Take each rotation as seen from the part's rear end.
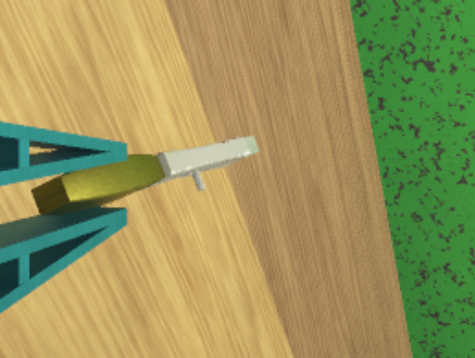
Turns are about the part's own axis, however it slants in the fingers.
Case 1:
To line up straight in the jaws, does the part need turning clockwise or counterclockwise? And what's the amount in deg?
clockwise, 24°
